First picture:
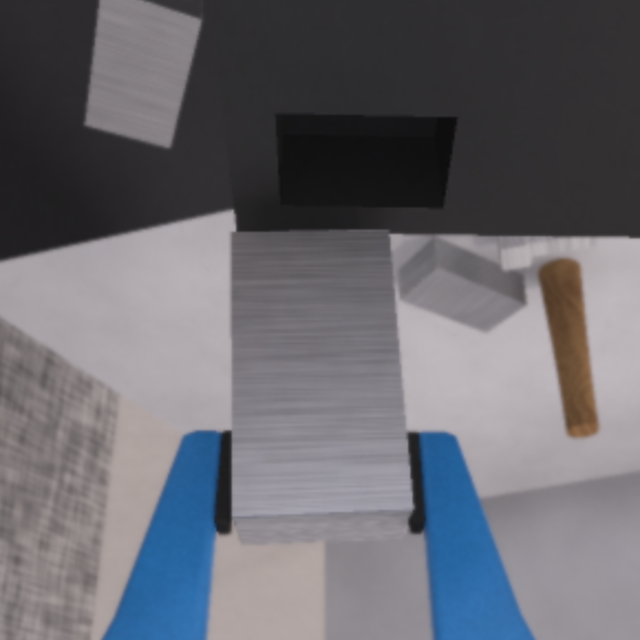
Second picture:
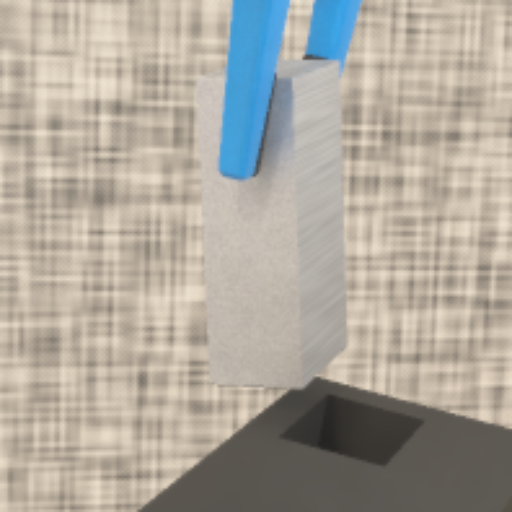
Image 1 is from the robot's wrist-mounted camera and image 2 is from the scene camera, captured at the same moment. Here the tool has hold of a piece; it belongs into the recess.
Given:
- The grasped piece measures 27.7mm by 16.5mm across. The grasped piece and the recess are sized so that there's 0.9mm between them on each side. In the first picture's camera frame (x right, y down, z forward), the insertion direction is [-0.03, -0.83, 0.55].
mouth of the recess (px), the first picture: [364, 163]
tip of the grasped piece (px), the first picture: [311, 257]
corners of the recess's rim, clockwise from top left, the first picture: [275, 113], [457, 117], [443, 208], [280, 205]
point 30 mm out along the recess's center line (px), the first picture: [369, 290]
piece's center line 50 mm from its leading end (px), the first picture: [322, 516]
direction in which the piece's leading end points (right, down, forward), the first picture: [-0.06, -0.93, 0.36]
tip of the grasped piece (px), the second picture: [281, 365]
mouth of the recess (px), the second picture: [354, 428]
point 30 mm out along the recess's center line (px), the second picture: [389, 258]
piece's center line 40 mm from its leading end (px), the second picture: [272, 139]
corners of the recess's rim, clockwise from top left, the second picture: [278, 437], [328, 394], [425, 420], [384, 466]
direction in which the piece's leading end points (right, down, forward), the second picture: [0.02, 0.97, 0.22]
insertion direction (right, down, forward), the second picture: [-0.19, 0.95, 0.23]
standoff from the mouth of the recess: 4.4 mm
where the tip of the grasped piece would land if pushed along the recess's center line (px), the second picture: [276, 389]
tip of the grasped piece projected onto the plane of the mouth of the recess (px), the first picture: [311, 240]

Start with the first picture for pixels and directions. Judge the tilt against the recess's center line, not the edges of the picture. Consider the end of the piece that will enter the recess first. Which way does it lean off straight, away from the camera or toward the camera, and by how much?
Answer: Toward the camera, 12°

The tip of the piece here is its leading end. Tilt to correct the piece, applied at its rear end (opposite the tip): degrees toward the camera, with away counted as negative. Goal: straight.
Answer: 12°

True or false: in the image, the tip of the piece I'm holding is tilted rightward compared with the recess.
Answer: False

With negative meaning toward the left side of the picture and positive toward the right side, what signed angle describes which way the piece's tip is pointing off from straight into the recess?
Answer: -2°

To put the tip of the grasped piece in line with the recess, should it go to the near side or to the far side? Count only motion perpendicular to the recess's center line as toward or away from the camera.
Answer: near side

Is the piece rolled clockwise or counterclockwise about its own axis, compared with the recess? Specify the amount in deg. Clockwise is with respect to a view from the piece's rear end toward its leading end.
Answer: 0°

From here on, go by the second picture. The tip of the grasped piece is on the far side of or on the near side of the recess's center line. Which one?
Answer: far side

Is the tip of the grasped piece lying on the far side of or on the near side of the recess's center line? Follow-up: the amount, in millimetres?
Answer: far side, 13.0 mm
